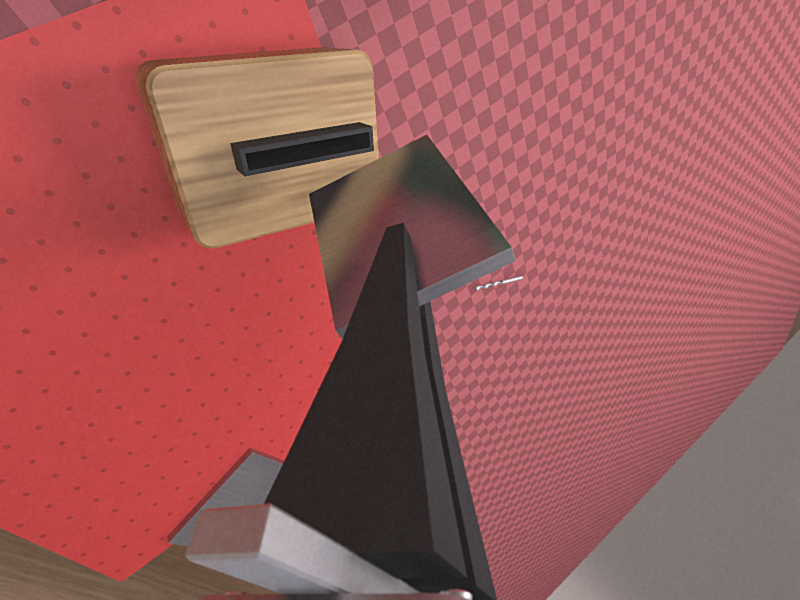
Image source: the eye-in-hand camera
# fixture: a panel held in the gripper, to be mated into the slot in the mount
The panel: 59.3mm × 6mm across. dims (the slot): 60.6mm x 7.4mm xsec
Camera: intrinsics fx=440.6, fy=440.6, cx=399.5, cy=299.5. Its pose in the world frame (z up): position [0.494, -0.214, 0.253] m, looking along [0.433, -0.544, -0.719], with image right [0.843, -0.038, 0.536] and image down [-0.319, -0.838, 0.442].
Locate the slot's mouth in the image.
(312, 150)
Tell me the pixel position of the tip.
(369, 169)
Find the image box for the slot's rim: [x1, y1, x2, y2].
[245, 131, 370, 170]
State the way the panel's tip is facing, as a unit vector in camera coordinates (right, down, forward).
[-0.24, -0.65, 0.72]
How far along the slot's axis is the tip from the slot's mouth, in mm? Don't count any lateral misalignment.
20.8 mm
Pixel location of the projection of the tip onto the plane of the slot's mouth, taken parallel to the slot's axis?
(348, 160)
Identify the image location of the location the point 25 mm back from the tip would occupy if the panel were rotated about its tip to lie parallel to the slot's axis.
(399, 183)
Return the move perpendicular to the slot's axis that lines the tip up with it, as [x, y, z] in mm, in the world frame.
[-18.0, 7.7, 0.0]
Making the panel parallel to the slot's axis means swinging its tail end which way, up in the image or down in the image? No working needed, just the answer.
Up
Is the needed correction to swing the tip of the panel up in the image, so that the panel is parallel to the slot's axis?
No
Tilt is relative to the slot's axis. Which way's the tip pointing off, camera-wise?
Away from the camera.
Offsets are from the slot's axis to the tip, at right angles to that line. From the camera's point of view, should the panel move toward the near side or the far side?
Toward the near side.
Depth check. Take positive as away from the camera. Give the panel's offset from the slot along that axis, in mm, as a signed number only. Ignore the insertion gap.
+19.3
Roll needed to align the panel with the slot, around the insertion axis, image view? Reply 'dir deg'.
cw 23
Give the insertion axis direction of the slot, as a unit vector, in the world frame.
[0.00, 0.00, -1.00]
